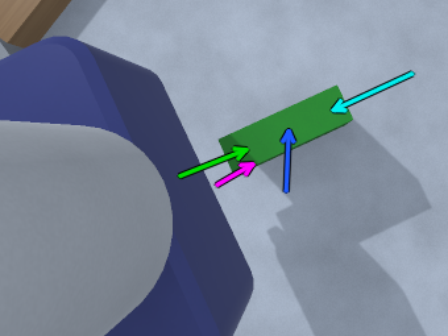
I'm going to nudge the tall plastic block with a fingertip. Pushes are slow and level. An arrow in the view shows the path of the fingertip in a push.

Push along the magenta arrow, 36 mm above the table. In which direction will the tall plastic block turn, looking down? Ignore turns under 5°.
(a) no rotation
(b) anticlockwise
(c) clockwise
a
